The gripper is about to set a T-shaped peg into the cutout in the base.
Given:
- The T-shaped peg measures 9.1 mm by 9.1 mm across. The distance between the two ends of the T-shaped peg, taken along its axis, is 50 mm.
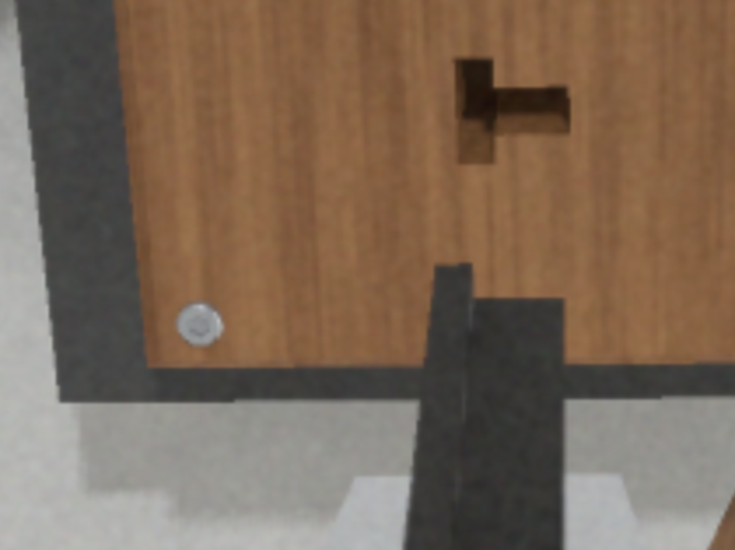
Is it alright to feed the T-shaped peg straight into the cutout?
Yes. It's lined up and straight, so push it straight in.
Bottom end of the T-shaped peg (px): (501, 319)
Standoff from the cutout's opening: 40.9 mm
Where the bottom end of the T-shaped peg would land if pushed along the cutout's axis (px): (512, 114)
